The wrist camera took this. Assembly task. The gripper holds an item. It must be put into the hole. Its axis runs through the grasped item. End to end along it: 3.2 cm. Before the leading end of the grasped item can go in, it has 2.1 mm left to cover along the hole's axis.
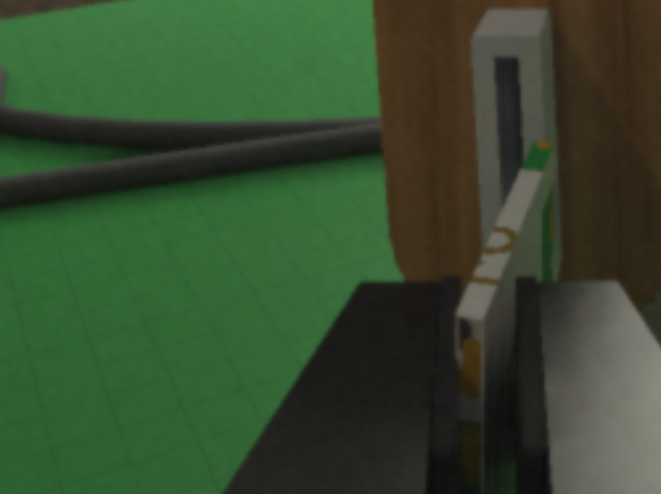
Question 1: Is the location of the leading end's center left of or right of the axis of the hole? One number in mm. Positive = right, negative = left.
5.1
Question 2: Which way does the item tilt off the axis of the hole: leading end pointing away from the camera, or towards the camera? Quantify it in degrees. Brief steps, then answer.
If it were straight, the item would be seen about 28° from end-on
It's seen about 30° from end-on
Its rear end leans 30 - 28 = 2° away from the camera, so its leading end points towards the camera
Answer: towards, 2 degrees
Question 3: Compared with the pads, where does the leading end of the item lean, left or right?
right
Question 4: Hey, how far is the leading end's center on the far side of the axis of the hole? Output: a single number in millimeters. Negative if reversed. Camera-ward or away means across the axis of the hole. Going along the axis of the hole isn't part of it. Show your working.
Leading end at [542, 254], hole at [512, 173]
Gap along the axis ≈ 2.1 mm
Pushed straight in, it lands at [545, 244]
Its miss has a component of 57.6 px away from the camera
Scale that way ≈ 9.15 px/mm
Offset = 57.6 / 9.15 = 6.3 mm
Answer: 6.3
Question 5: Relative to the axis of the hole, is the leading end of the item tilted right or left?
right
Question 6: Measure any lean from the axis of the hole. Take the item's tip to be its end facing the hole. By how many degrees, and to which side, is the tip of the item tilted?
3° to the right
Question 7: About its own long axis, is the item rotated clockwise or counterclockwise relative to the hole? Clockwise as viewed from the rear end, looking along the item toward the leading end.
clockwise
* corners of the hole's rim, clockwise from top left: [493, 57], [518, 57], [530, 286], [505, 285]
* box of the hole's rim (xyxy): [493, 57, 530, 286]
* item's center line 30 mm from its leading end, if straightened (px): [497, 445]
